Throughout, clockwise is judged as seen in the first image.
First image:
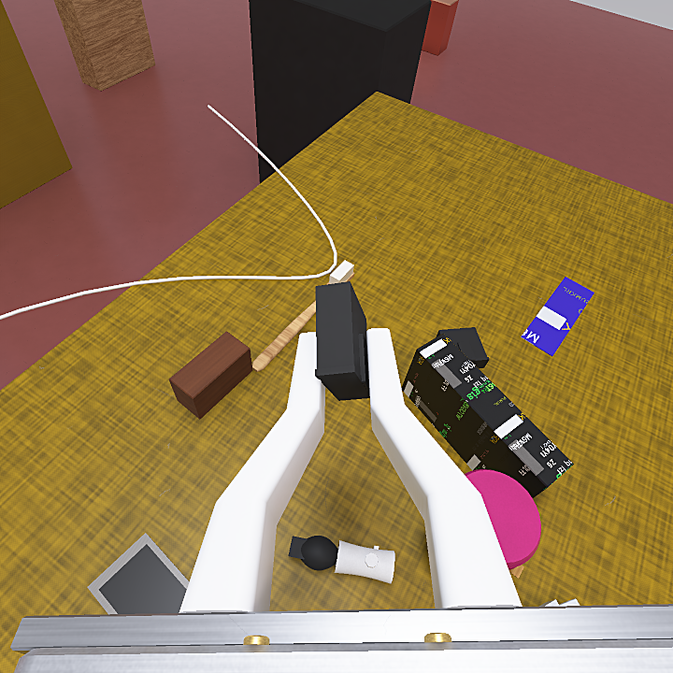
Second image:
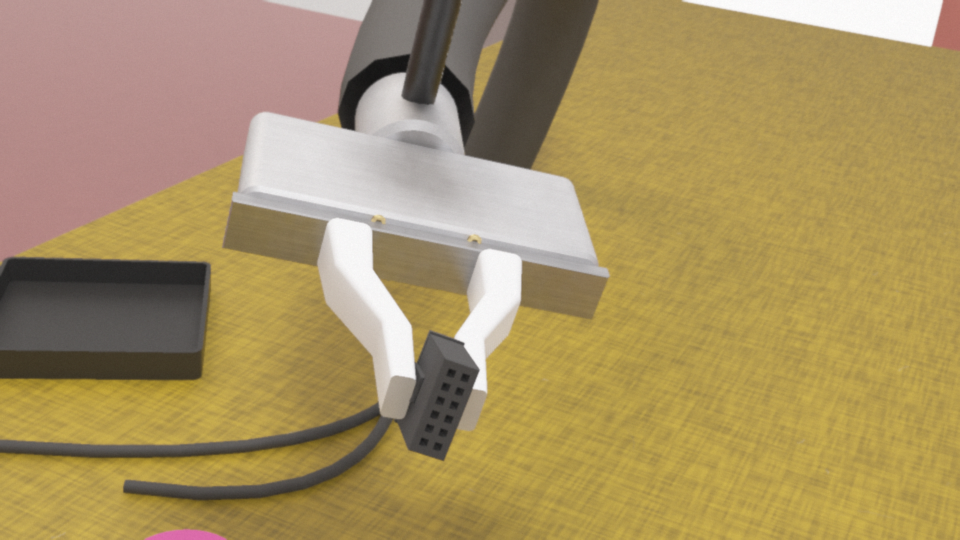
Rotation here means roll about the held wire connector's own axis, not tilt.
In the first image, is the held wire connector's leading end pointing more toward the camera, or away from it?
away
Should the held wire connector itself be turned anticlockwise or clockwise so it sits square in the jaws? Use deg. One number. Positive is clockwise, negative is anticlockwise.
8
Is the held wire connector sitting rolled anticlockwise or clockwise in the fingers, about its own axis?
anticlockwise
